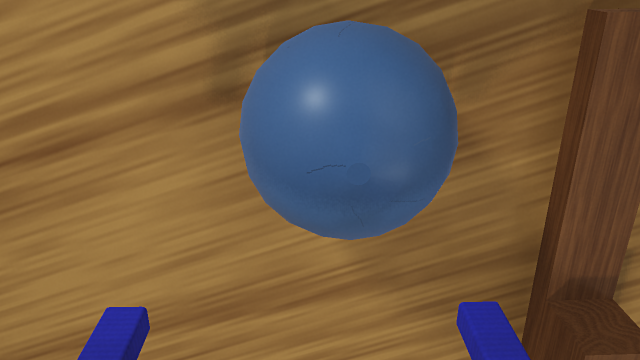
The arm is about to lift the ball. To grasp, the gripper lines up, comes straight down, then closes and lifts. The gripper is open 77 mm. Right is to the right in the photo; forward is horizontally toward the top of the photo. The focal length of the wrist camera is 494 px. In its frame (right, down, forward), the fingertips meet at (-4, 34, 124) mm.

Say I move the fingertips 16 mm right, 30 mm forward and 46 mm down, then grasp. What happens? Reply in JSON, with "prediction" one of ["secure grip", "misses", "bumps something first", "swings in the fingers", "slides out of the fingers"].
{"prediction": "secure grip"}
